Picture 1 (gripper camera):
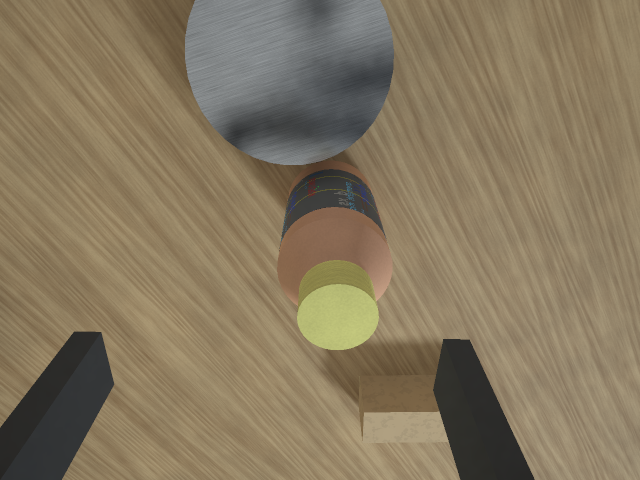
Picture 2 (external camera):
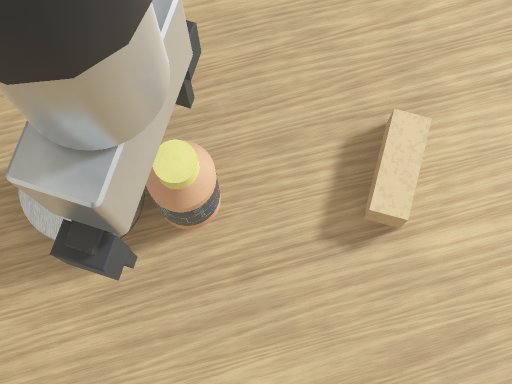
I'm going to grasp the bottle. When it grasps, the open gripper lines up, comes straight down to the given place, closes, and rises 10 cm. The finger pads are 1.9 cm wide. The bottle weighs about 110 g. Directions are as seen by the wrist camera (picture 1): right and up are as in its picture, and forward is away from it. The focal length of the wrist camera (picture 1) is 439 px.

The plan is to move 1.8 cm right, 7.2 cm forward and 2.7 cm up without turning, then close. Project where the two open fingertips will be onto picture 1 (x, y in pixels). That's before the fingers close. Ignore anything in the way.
(227, 252) and (433, 257)

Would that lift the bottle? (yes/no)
yes

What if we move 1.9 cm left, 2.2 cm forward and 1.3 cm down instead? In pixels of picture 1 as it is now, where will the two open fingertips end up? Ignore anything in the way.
(83, 379) and (361, 384)

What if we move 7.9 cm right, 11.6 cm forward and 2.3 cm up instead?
(356, 257) and (523, 261)

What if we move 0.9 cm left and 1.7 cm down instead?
(77, 417) and (405, 423)

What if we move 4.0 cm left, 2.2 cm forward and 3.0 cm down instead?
(19, 428) and (298, 433)

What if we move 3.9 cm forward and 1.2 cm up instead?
(160, 294) and (409, 300)

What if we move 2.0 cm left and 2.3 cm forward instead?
(81, 338) and (358, 343)

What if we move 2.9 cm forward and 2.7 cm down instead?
(149, 411) and (415, 416)

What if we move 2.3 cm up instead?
(109, 273) and (437, 280)
